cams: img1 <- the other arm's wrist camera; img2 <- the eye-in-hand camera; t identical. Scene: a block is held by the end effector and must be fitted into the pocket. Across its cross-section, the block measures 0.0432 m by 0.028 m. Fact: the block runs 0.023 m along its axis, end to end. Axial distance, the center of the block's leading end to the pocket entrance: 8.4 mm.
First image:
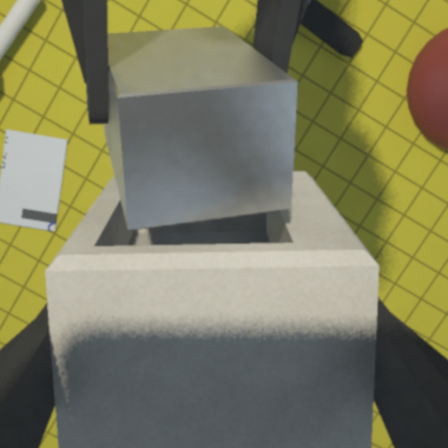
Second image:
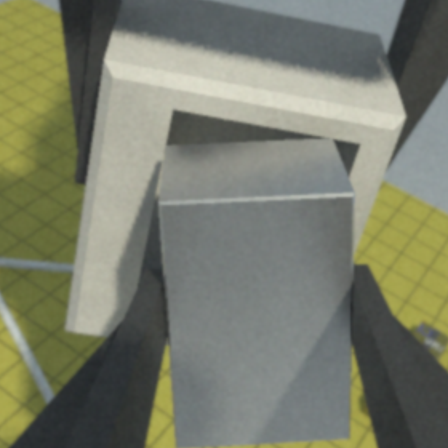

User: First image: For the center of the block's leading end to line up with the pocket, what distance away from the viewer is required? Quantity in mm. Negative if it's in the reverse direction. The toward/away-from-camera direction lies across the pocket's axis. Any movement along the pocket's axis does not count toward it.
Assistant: 2.4

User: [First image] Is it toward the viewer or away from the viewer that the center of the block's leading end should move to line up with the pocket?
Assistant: Away
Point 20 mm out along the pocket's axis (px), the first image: [194, 108]
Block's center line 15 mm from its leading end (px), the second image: [257, 300]

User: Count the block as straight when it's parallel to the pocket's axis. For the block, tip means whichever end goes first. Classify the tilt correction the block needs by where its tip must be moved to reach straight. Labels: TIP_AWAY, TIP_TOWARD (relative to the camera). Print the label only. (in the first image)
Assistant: TIP_TOWARD

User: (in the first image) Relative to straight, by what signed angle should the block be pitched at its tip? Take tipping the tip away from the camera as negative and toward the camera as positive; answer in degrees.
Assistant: +13°
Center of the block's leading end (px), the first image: [185, 168]
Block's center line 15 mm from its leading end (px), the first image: [183, 95]

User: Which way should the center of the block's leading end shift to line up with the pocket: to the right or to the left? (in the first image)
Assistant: Right

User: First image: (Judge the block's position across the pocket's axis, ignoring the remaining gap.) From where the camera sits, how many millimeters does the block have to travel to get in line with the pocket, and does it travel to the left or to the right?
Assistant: 2.0 mm, to the right
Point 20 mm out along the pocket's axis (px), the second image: [238, 311]
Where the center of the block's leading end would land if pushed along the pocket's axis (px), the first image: [186, 209]
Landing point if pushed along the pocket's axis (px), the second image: [251, 225]
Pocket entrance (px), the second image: [238, 233]
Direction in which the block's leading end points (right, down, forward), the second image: [-0.06, -0.34, 0.94]
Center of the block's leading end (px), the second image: [252, 255]

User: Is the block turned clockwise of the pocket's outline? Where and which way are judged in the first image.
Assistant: No.

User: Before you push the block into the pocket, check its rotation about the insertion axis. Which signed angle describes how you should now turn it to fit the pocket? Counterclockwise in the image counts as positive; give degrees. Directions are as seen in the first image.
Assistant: -14°
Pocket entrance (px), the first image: [196, 206]

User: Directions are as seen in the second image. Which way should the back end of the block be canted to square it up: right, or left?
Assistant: It should be canted left.

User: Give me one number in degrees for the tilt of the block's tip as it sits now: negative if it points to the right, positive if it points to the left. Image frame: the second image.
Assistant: +3°
